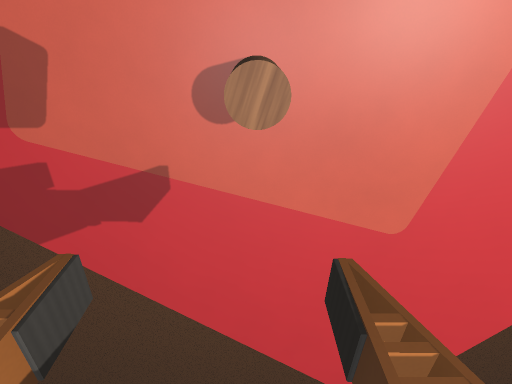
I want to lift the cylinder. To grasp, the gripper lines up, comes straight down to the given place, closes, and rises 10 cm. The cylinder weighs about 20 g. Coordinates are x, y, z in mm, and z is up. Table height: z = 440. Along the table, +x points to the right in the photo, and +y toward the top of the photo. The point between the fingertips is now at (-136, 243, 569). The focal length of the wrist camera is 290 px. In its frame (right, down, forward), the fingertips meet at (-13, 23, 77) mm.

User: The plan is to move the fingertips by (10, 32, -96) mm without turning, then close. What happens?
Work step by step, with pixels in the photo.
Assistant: Open fingertips: (185, 90) and (312, 94)
Their height above the table: 34 mm
Way in: clear.
The fingers overlap it by 4 mm from their tips.
Width at the pads: 33 mm
Once gripped, the pads press on it head-on.
Weight: about 20 g
Center of mass: (257, 90), 1 mm horizontally from the middle of where it's gripped
The pads can hold that.
Answer: It's held firmly, and lifts cleanly.

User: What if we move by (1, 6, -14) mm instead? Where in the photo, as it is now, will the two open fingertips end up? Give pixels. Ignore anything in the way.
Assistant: (106, 226) and (321, 230)

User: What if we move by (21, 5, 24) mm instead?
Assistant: (129, 353) and (473, 355)

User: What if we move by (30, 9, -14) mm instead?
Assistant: (207, 217) and (422, 221)
